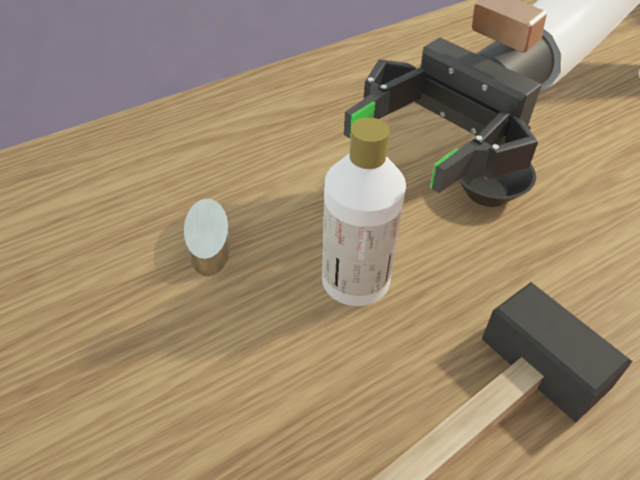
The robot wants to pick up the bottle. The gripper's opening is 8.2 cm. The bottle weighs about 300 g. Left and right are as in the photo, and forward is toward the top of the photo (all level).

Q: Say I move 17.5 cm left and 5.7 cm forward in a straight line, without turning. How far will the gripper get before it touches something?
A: About 2.2 cm
